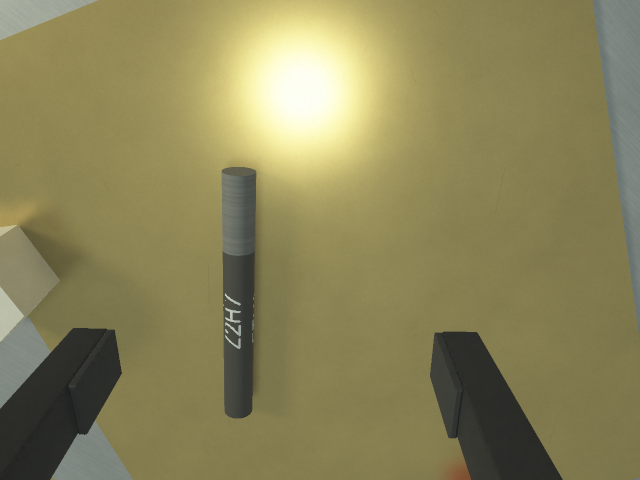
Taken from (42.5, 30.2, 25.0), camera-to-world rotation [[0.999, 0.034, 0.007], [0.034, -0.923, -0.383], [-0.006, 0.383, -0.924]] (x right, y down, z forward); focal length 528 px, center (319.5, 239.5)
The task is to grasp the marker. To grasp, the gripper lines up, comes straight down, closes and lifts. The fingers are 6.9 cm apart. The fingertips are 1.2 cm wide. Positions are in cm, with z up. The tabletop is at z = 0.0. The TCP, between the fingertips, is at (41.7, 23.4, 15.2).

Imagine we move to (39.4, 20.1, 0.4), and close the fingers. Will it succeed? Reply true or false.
true

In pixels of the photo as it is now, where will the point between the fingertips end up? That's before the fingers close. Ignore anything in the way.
(254, 234)
